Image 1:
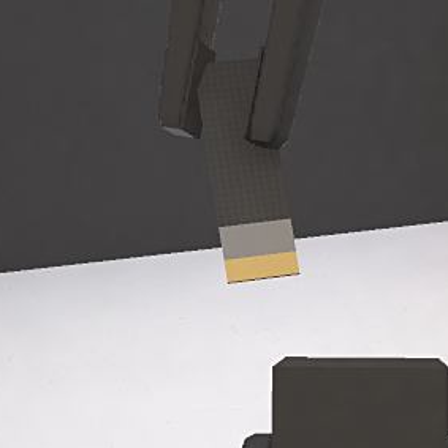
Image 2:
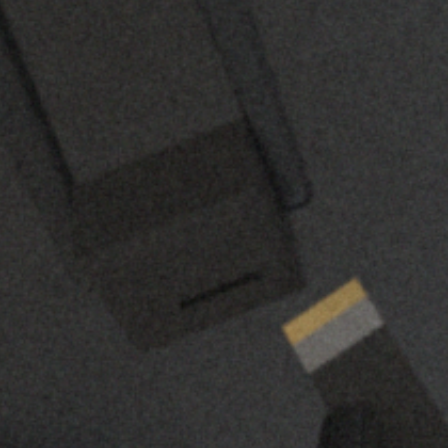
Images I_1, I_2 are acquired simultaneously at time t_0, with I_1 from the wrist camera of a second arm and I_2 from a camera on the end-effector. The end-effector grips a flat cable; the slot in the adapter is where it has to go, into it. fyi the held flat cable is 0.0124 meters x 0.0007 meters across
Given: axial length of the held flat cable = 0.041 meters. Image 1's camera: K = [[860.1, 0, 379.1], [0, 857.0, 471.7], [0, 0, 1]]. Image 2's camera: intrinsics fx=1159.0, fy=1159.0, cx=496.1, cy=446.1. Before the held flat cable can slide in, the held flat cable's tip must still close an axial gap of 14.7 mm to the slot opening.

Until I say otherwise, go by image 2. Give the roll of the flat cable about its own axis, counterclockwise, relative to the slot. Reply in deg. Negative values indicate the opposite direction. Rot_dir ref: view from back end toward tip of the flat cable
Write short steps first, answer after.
Across its tip, its midline runs from [283, 328] to [356, 279]
Matched to the slot, that would run from [281, 325] to [358, 283]
So it's rolled about 7° counterclockwise
Final answer: +7

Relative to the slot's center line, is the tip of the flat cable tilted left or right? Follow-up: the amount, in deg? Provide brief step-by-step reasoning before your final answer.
Tip at [320, 304]
20 mm back along its center line: [375, 397]
If it were straight, that would be at [343, 398]
The difference has a component of 31.9 px right
At about 7.67 px/mm, that's 31.9 / 7.67 = 4.2 mm
Its back end leans asin(4.2 / 20) = 12° that way, so its tip points left
Final answer: 12 degrees left

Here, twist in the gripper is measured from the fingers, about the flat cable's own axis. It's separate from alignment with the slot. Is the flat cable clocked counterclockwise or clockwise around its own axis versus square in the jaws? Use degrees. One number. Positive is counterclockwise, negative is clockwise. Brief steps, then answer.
Across its tip, its midline runs from [283, 328] to [356, 279]
Square in the fingers, that would run from [278, 317] to [361, 291]
So it's rolled about 23° counterclockwise
Final answer: +23

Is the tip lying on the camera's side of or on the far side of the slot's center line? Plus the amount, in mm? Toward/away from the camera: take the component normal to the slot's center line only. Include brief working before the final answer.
Image 2: tip at [320, 304], slot at [221, 290]
Image 1: tip at [263, 278], slot at [348, 366]
Let g be the gap along the axis, d the offset away from image 2's camera, and s the offset to the right in image 2
s ≈ 13.5 mm
In image 2 it looks 3.6 mm out along the axis: 0.6 g + 0.8 d - 0.05 s = 3.6
In image 1 it looks 14.8 mm out along the axis: 0.99 g - 0.12 d - 0.04 s = 14.8
Solving: g = 14.8 mm, d = -5.8 mm
Final answer: 5.8 mm to the camera's side

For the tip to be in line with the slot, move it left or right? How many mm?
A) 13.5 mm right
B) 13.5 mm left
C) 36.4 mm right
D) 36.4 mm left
B

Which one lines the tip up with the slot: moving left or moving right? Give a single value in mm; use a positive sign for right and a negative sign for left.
-13.5

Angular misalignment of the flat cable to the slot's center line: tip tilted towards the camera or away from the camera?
Towards

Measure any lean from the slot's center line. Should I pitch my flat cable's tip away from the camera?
Yes.
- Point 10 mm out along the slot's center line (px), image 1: [349, 308]
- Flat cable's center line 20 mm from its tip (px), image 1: [246, 170]
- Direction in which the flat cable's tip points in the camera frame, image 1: [0.17, 0.98, -0.13]
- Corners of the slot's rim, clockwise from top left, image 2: [179, 303], [259, 270], [263, 277], [184, 310]
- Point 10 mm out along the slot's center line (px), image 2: [228, 331]
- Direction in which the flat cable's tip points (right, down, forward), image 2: [-0.45, -0.69, 0.57]
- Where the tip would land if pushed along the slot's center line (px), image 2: [305, 244]
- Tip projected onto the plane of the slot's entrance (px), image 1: [262, 363]
